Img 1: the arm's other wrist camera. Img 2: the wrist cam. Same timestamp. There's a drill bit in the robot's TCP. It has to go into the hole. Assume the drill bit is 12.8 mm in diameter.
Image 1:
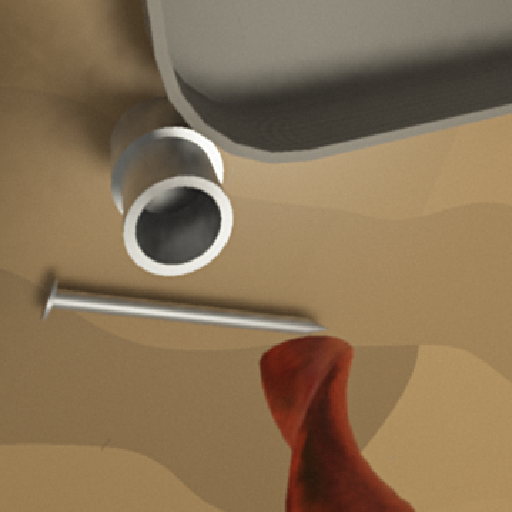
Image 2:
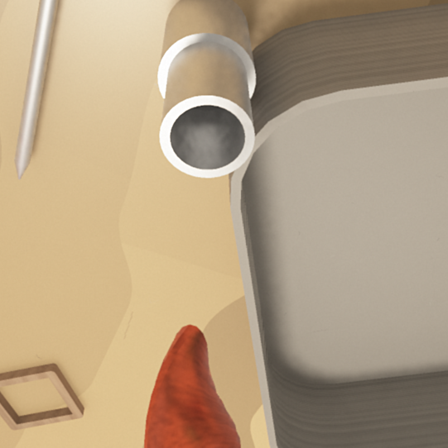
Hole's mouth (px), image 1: [179, 225]
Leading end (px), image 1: [305, 355]
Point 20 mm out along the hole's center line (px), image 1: [190, 273]
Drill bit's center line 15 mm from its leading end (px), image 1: [323, 420]
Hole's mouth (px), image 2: [207, 138]
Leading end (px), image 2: [189, 355]
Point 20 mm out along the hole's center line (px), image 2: [207, 196]
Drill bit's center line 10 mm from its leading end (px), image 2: [191, 406]
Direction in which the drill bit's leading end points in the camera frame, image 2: [-0.10, -0.50, 0.86]
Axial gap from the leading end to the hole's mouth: 44.5 mm
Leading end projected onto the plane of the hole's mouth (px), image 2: [194, 190]
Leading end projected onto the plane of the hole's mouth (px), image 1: [249, 231]
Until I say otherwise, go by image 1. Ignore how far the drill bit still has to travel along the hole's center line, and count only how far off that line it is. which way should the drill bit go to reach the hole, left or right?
left
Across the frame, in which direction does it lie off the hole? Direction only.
right
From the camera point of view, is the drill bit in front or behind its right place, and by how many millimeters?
Behind, 6.8 mm
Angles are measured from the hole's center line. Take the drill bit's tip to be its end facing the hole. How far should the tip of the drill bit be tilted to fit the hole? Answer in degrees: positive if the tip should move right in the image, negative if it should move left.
-5°
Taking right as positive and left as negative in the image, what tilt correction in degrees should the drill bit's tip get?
-5°
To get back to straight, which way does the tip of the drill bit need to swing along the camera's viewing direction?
Toward the camera
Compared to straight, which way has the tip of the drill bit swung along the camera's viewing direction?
Away from the camera
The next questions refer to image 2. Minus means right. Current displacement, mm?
2.7 mm
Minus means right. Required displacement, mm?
-2.7 mm
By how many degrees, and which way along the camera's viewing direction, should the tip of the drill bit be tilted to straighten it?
6° toward the camera
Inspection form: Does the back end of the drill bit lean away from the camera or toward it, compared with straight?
The back end leans 6° toward the camera.
